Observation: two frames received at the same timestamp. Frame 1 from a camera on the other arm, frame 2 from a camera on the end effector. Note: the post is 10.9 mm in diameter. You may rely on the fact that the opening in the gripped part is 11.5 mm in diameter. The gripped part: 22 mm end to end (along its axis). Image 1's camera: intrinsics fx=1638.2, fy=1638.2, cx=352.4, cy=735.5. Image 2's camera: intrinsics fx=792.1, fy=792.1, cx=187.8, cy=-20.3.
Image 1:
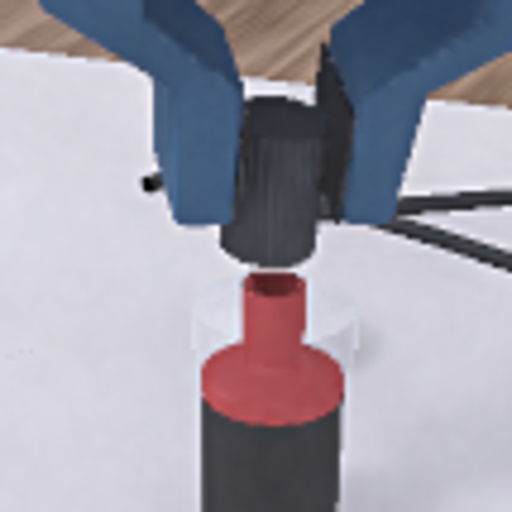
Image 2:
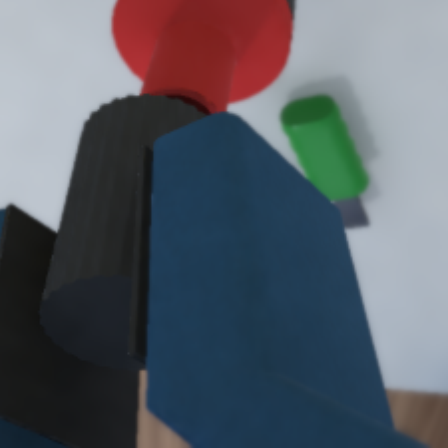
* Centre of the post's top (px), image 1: (274, 282)
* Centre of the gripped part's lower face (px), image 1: (267, 244)
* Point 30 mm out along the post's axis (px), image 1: (277, 100)
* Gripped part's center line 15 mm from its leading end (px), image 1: (275, 157)
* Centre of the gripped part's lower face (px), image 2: (151, 144)
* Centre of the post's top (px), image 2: (178, 122)
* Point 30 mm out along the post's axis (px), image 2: (118, 360)
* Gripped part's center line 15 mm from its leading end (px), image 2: (135, 262)
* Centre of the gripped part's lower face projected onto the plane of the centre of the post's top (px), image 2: (161, 110)
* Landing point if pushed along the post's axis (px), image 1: (266, 276)
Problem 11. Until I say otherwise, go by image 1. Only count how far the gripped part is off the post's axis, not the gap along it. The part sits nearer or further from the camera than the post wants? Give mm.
Further, 2.3 mm.
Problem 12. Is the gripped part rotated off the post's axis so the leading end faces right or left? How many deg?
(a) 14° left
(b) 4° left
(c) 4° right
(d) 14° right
b
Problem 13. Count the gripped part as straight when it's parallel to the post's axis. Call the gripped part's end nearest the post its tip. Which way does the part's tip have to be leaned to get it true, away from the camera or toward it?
Toward
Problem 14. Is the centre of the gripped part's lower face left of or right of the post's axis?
Left
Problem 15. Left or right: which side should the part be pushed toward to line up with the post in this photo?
right
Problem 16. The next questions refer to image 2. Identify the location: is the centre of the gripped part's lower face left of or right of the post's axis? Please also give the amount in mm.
2.3 mm left
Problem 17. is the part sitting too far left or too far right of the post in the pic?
too far left
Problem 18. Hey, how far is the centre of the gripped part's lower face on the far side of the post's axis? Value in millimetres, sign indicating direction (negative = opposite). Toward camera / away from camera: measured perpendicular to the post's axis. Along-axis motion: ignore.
-1.3
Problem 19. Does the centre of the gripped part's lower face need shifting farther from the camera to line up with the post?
Yes
